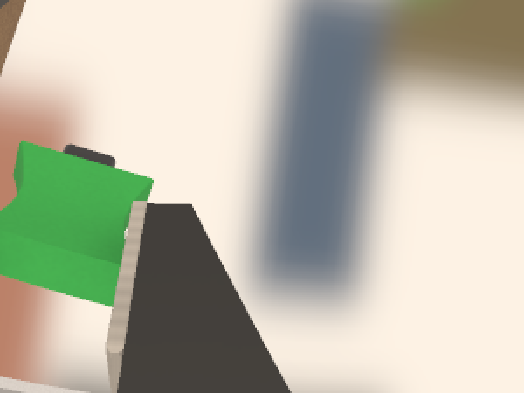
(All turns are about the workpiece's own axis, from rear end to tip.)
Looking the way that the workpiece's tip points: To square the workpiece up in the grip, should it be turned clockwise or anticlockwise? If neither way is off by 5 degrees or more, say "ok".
Anticlockwise

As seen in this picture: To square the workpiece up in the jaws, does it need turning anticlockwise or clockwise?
Anticlockwise

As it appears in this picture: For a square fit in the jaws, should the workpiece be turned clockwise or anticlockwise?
Anticlockwise
